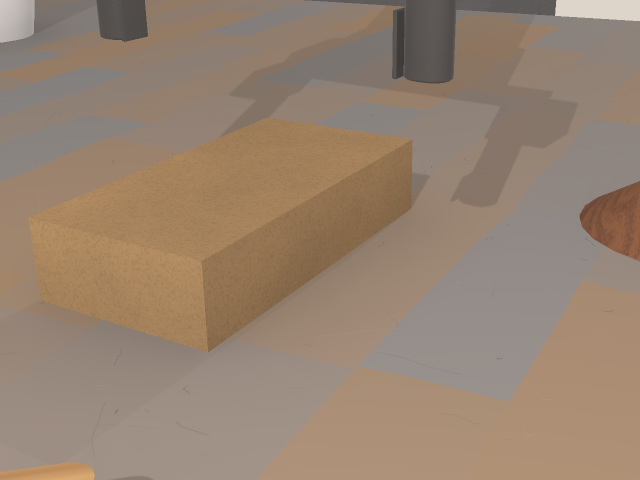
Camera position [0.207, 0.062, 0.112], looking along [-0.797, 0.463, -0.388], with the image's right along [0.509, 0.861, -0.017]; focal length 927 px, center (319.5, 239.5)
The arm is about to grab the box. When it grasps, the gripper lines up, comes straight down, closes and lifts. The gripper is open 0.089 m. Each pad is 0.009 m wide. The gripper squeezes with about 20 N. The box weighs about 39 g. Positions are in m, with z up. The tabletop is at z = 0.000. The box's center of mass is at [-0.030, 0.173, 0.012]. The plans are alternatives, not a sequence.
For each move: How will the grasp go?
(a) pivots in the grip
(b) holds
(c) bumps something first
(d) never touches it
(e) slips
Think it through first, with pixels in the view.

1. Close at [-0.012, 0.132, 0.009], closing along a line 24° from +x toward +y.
Open fingertips: [27, 238] and [265, 316]
Their height above the table: 0.009 m
Way in: clear.
The fingers overlap it by 0.015 m from their tips.
Width at the pads: 0.057 m
Once gripped, the pads press on it head-on.
Weight: about 39 g
Center of mass: [243, 212], 0.045 m horizontally from the middle of where it's gripped
The pads can hold that.
Answer: b

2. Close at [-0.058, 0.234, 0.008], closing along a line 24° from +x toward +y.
Open fingertips: [265, 146] and [476, 189]
Their height above the table: 0.008 m
Way in: clear.
Between the pads: nothing. They close 0.005 m to the side of it.
Answer: d
